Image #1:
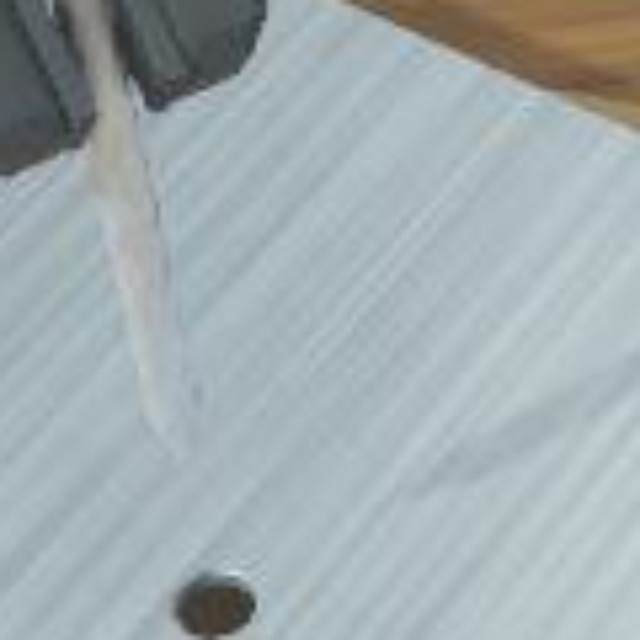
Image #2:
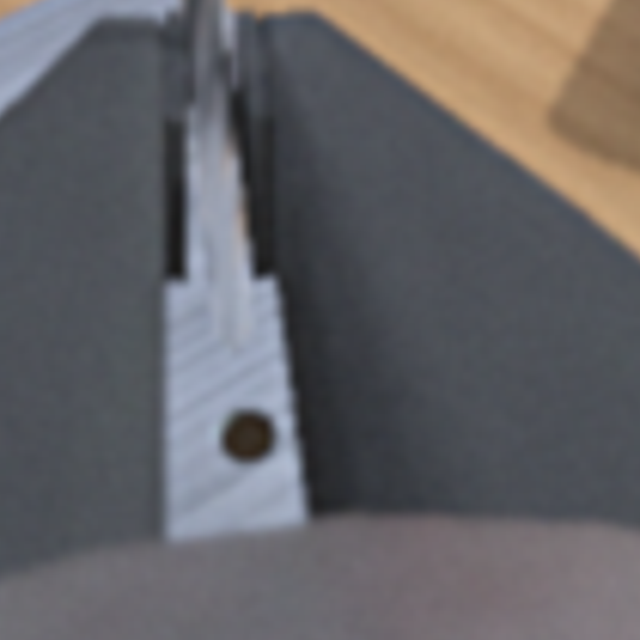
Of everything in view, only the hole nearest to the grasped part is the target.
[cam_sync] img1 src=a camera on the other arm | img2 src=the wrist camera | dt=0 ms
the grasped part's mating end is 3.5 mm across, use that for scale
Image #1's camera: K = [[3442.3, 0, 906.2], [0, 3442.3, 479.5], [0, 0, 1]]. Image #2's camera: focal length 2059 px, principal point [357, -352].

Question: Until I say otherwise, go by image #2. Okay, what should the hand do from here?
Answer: It's lined up and straight, so push it straight in.
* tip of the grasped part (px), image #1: [188, 464]
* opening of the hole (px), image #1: [214, 603]
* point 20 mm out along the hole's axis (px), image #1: [176, 432]
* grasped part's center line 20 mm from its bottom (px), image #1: [144, 273]
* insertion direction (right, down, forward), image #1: [-0.03, 0.61, 0.79]
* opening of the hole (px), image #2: [247, 434]
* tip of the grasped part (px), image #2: [235, 354]
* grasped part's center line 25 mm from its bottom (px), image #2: [221, 203]
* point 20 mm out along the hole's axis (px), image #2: [237, 329]
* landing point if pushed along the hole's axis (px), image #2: [243, 437]
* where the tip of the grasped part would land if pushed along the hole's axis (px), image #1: [218, 599]
